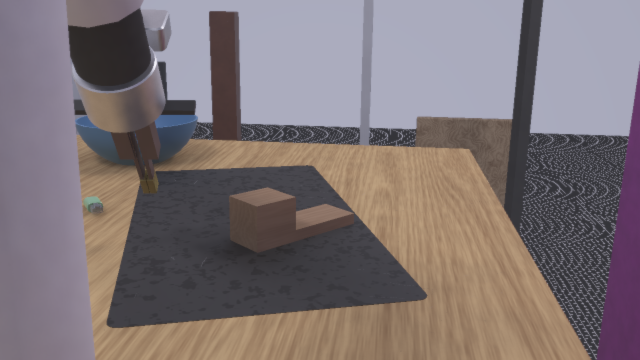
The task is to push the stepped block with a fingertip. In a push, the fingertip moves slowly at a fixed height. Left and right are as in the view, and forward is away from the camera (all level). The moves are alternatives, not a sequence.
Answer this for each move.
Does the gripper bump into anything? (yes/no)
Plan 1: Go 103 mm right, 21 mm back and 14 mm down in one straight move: yes
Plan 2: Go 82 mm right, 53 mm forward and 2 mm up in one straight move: no
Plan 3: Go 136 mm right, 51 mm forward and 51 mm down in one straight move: yes
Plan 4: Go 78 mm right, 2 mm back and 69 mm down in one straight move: yes
